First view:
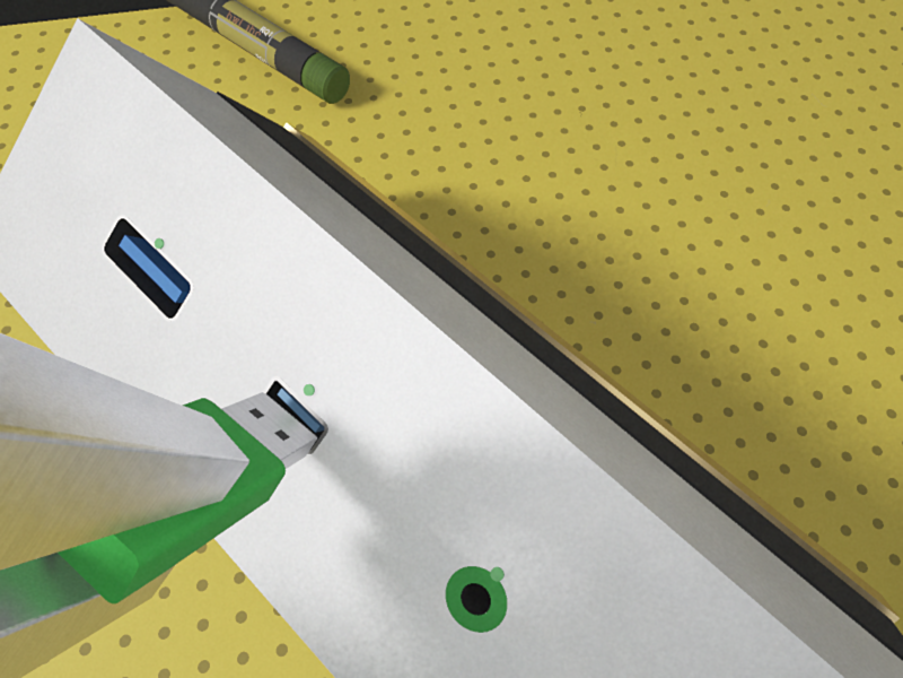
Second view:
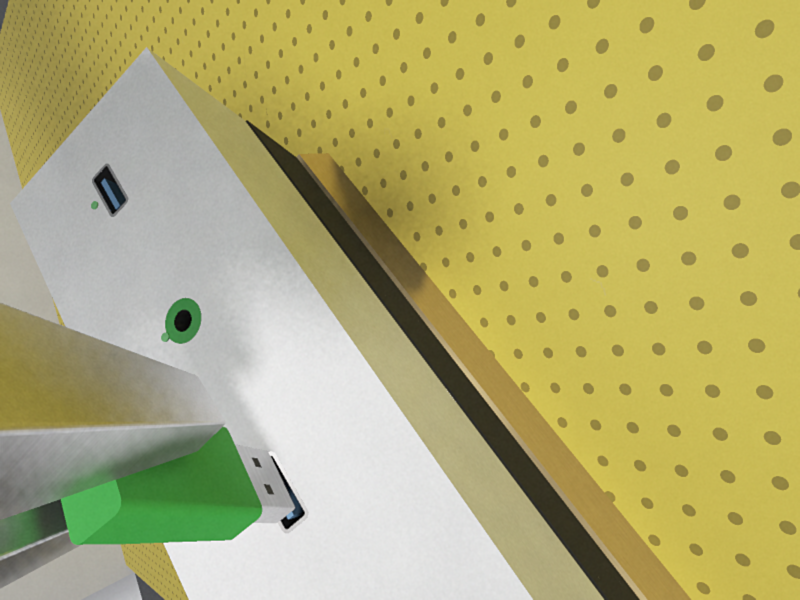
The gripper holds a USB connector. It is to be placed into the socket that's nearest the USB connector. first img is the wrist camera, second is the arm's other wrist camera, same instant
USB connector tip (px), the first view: (284, 424)
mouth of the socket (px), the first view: (292, 414)
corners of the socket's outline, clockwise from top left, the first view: (275, 378), (326, 428), (309, 451), (260, 401)
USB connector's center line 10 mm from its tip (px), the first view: (245, 444)
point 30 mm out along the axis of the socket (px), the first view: (140, 439)
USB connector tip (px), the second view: (272, 486)
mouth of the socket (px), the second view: (278, 491)
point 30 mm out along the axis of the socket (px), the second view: (143, 524)
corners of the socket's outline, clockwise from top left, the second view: (252, 470), (271, 453), (306, 514), (286, 531)
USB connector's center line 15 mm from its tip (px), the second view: (215, 479)
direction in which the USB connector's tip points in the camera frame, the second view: [0.36, 0.35, 0.86]
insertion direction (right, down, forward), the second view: [0.37, 0.17, 0.91]
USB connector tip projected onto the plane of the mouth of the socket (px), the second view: (280, 484)
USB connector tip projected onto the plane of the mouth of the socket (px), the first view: (293, 422)
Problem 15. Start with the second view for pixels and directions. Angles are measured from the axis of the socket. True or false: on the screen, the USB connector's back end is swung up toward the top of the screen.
True
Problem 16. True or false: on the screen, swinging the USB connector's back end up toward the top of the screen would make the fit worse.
True
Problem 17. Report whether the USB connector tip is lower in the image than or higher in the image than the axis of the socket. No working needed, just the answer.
higher
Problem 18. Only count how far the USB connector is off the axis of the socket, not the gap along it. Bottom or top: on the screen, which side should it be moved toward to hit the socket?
bottom
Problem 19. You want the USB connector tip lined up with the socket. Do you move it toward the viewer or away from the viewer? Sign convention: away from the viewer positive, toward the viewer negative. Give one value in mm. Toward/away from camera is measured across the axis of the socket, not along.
0
